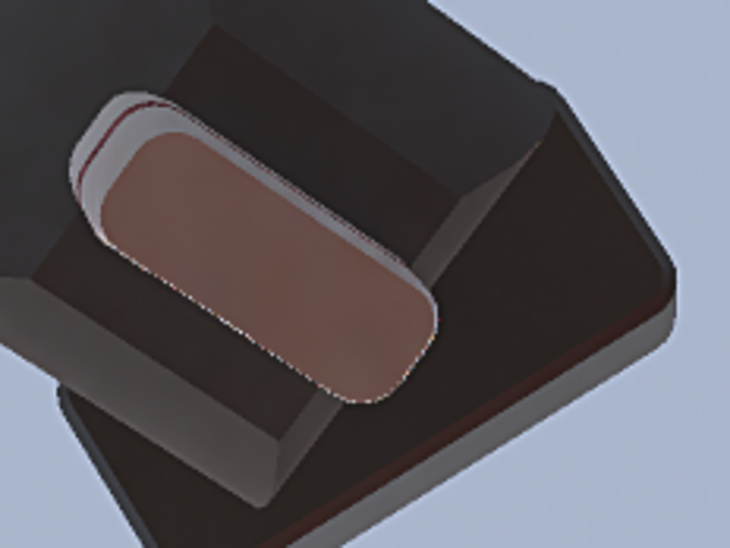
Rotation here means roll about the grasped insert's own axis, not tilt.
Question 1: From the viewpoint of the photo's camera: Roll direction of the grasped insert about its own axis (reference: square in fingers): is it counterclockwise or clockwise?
Counterclockwise
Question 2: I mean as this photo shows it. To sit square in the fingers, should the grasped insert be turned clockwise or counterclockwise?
Clockwise
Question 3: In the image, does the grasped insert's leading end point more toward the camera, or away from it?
Toward
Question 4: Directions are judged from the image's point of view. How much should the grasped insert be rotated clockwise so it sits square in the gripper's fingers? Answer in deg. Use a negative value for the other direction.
+22
